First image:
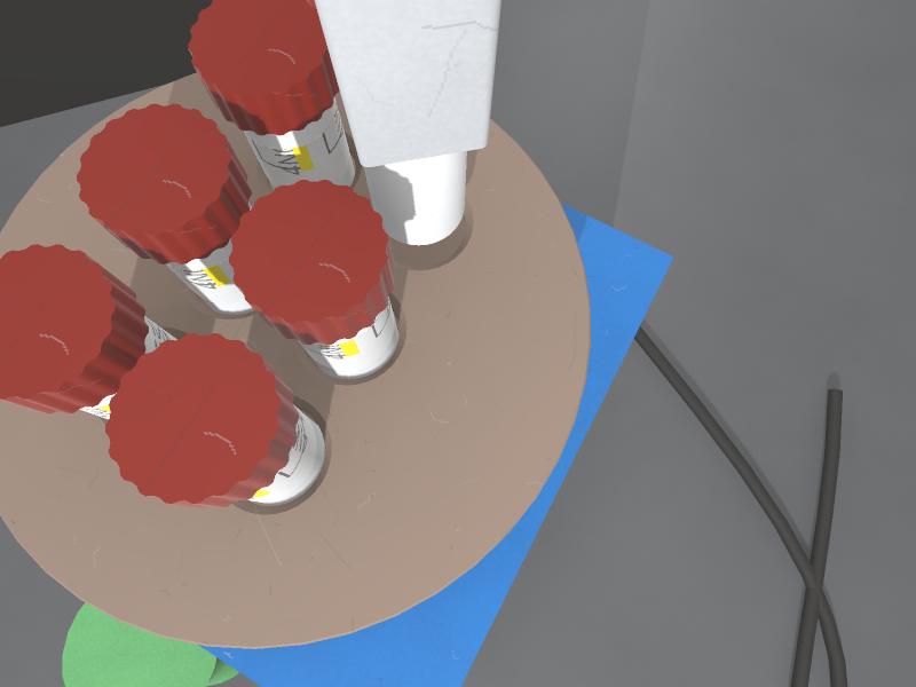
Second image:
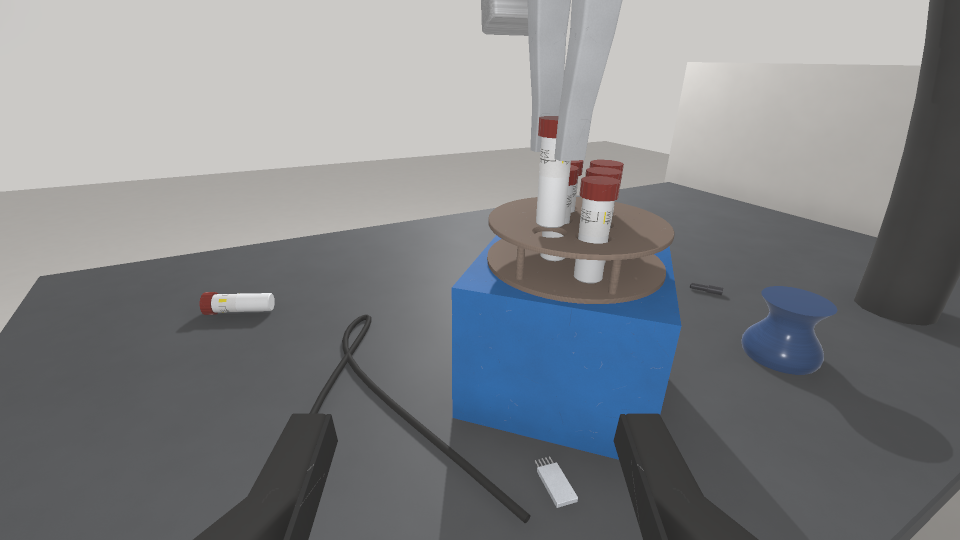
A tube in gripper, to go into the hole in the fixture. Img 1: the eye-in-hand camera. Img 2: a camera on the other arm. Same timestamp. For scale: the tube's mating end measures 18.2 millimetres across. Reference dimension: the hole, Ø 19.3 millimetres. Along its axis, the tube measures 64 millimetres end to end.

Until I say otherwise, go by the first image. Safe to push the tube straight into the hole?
Yes. It's lined up and straight, so guide it straight in.
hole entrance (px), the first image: (419, 221)
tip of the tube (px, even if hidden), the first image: (419, 206)
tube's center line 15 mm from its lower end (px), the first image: (415, 163)
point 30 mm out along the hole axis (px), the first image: (409, 131)
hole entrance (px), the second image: (549, 231)
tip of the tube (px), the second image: (550, 223)
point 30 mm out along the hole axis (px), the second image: (553, 185)
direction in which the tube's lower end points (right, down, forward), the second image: [-0.01, 0.91, 0.42]
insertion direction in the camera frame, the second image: [-0.02, 0.91, 0.42]
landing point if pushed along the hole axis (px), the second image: (549, 231)
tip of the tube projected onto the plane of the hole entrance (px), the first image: (420, 219)
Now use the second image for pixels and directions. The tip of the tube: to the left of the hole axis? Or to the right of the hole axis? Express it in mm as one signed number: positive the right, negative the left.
-0.1
